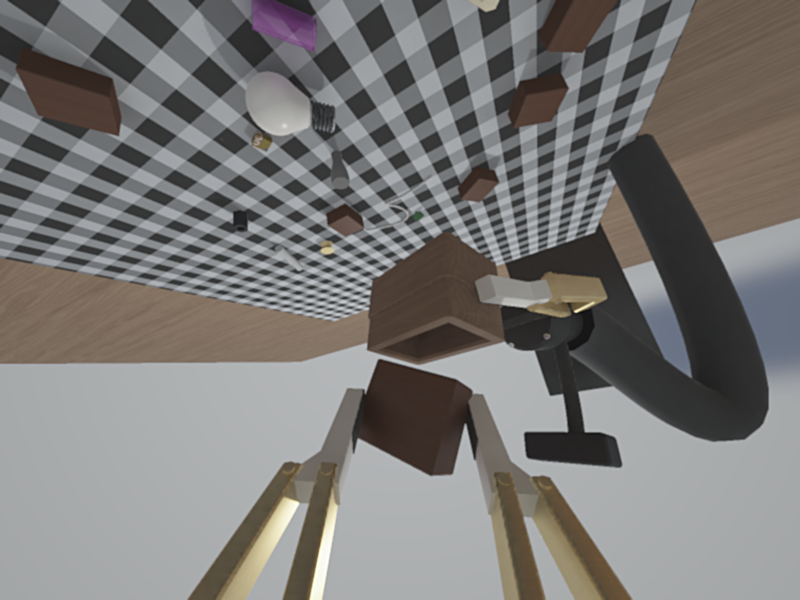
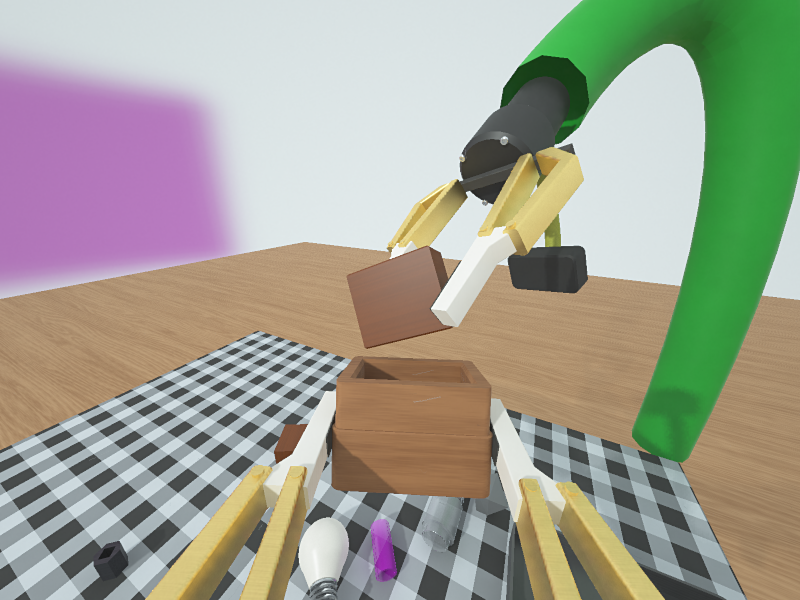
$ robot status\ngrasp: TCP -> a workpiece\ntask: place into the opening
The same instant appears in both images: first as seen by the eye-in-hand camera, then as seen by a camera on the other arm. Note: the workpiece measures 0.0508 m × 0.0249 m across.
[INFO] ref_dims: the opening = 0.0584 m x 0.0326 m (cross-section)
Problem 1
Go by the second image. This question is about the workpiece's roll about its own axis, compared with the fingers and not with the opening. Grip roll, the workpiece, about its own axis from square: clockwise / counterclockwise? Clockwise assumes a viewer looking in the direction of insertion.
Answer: Counterclockwise

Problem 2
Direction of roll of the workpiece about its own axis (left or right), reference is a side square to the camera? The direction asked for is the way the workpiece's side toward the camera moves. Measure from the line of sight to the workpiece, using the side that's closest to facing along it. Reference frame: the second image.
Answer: Left

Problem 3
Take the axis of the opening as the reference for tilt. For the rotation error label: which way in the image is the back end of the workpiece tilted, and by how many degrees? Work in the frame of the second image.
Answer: Left, 17°

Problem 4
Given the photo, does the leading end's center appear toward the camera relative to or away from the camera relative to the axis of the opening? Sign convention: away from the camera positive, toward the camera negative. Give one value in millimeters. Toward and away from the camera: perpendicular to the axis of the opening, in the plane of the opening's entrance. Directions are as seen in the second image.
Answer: 5.2

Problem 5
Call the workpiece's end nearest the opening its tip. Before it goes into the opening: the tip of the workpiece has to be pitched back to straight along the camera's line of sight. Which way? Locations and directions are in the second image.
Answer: Away from the lens

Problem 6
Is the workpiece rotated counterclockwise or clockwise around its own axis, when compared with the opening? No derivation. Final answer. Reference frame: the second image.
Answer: Clockwise

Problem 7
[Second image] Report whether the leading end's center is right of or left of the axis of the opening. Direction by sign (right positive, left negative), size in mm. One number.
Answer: -0.2
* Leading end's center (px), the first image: (424, 373)
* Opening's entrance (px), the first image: (430, 345)
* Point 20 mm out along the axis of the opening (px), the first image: (430, 379)
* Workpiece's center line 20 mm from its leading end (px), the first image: (413, 408)
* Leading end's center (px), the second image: (413, 336)
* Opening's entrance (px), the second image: (412, 369)
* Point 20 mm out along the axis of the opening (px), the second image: (414, 333)
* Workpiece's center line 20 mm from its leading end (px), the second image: (404, 302)
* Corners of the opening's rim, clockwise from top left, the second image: (364, 359), (460, 363), (472, 382), (354, 377)
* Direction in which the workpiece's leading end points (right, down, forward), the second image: [0.26, 0.96, -0.08]
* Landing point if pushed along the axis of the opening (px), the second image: (412, 366)
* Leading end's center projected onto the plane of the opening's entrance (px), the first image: (424, 343)

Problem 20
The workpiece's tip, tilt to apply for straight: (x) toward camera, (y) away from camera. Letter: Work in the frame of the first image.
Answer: y

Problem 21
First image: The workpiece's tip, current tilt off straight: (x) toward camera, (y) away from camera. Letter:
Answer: x
